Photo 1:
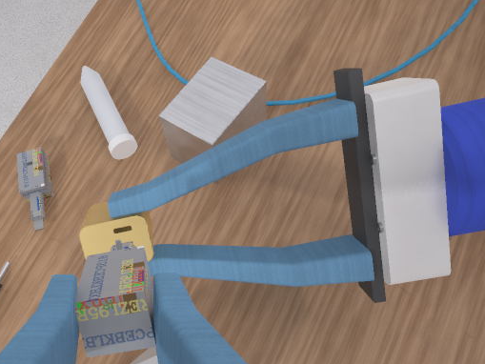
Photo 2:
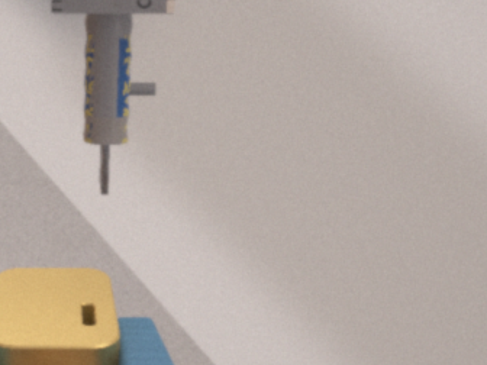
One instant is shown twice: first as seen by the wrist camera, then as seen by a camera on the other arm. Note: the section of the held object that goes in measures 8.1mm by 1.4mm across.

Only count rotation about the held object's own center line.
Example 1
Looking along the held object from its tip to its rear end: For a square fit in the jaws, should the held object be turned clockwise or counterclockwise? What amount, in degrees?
Counterclockwise, 12°
